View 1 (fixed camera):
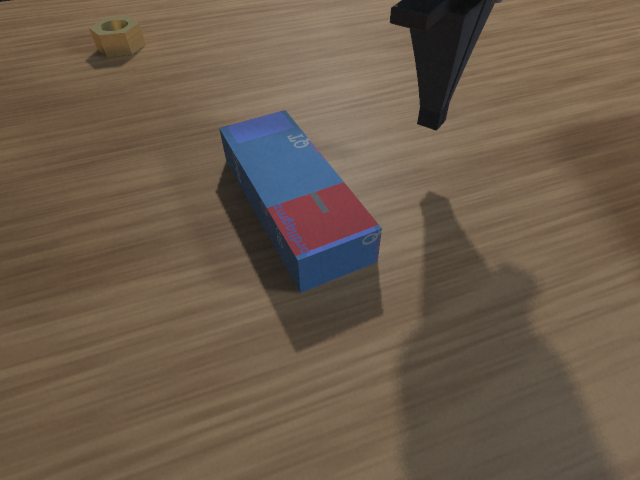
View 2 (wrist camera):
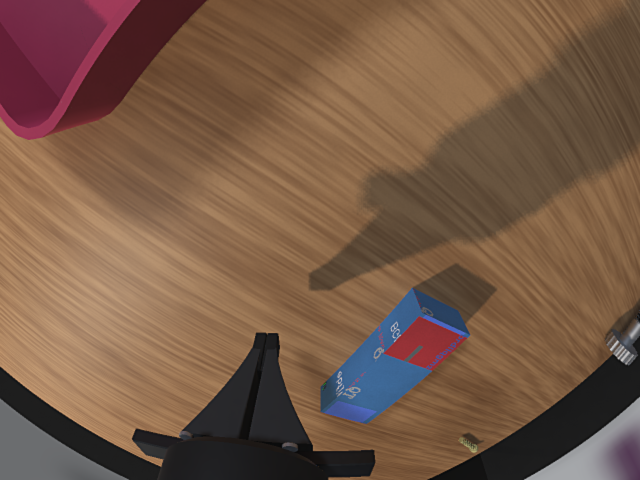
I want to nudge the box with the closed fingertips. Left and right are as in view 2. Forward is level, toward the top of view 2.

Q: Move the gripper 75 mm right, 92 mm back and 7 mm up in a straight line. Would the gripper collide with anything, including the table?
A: No.
